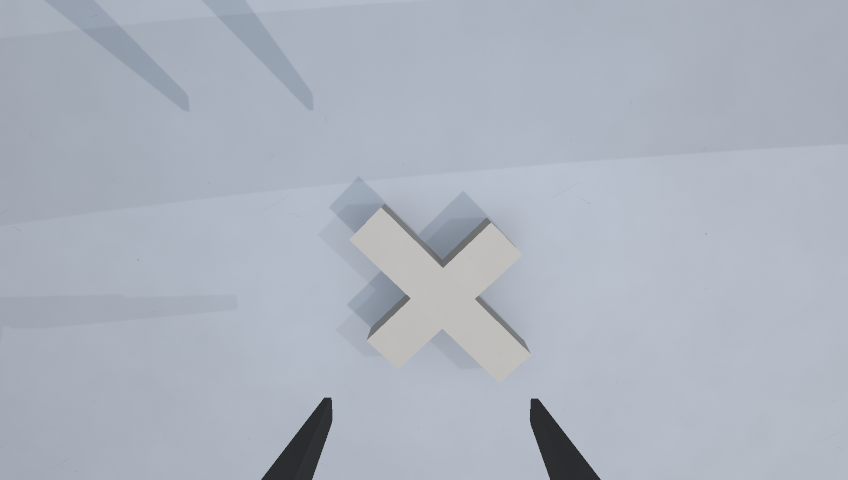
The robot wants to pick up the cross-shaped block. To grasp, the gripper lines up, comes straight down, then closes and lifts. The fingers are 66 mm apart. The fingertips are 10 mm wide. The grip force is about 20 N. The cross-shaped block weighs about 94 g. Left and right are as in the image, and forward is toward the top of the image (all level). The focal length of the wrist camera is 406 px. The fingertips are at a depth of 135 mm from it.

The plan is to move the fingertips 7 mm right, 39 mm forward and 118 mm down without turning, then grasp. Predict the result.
A finger hits the cross-shaped block on the way in.
